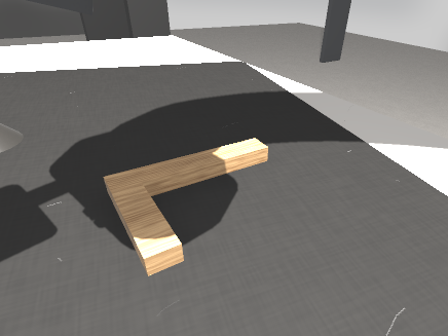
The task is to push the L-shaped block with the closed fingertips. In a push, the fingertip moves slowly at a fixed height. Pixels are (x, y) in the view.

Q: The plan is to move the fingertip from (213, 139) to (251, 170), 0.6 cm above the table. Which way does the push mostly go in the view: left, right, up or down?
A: right

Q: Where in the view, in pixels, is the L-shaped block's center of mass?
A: (180, 184)

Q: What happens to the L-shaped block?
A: It slides, and turns clockwise by about 30° (seen from above).
